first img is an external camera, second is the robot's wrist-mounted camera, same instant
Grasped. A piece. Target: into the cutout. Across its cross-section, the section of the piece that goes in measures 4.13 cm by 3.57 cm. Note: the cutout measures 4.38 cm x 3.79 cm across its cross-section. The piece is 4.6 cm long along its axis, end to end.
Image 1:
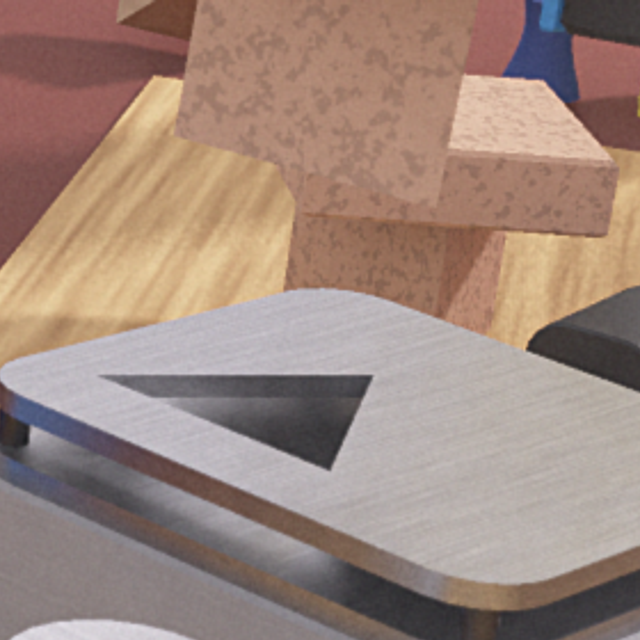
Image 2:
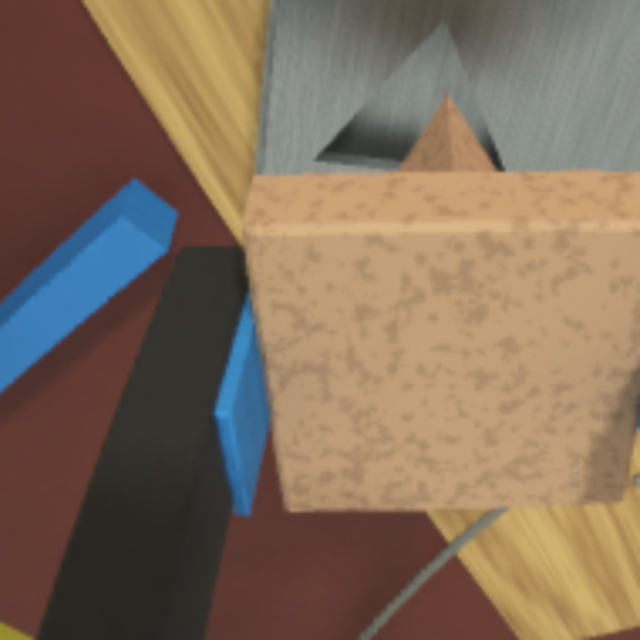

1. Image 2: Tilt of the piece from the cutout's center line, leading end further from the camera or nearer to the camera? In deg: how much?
6° further
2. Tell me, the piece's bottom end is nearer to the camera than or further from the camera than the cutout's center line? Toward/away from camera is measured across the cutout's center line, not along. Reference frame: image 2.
nearer
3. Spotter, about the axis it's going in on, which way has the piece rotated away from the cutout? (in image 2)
Counterclockwise
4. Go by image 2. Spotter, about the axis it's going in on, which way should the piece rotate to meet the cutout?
Clockwise
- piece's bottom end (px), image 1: (342, 164)
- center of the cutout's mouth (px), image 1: (265, 405)
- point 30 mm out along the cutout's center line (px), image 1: (295, 204)
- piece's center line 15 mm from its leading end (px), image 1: (362, 58)
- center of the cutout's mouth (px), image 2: (422, 125)
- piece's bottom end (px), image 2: (446, 213)
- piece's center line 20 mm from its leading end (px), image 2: (450, 280)
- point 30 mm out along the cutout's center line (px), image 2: (424, 214)
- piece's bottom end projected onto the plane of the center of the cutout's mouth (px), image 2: (441, 105)
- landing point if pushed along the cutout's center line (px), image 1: (306, 404)
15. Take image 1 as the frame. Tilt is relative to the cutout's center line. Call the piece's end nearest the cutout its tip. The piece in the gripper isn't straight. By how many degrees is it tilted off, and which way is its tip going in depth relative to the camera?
5°, tip toward the camera
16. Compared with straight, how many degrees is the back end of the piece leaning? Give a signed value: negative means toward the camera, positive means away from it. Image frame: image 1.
+5°
